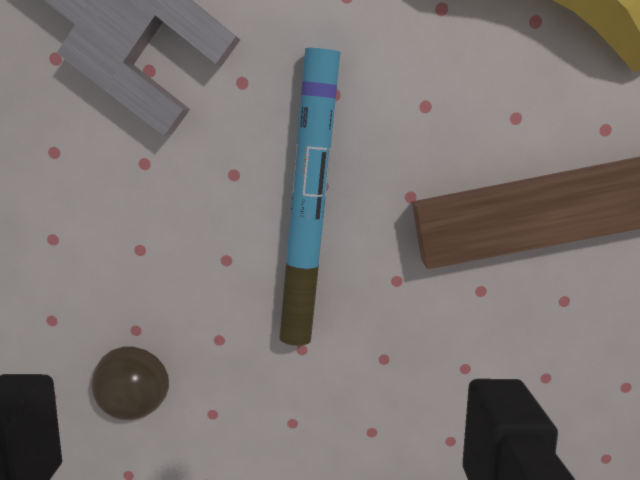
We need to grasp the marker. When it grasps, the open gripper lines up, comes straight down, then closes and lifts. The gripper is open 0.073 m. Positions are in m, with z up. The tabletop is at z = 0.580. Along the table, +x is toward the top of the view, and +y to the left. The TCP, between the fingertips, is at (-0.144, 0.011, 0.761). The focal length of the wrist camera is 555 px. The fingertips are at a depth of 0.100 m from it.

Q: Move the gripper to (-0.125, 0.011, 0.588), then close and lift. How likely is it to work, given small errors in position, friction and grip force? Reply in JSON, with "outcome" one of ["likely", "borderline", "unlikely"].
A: {"outcome": "borderline"}

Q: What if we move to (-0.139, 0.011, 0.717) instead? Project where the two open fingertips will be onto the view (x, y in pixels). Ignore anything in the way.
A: (136, 305) and (422, 308)

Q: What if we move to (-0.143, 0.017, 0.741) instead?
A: (71, 362) and (412, 366)
